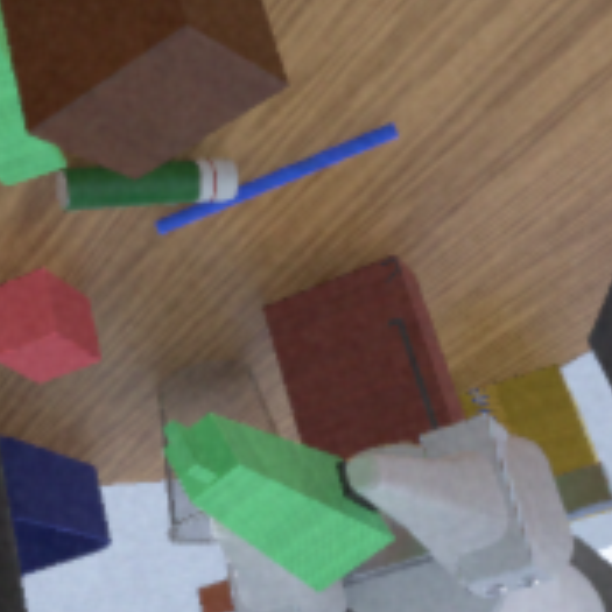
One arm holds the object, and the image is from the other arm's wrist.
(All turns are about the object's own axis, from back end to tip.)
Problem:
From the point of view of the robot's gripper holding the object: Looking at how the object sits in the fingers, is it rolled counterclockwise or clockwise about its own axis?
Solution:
clockwise
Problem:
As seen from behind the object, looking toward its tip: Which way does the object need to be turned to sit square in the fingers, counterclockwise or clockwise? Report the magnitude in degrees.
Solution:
counterclockwise, 18°
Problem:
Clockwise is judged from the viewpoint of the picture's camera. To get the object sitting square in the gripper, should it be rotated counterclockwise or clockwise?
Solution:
clockwise
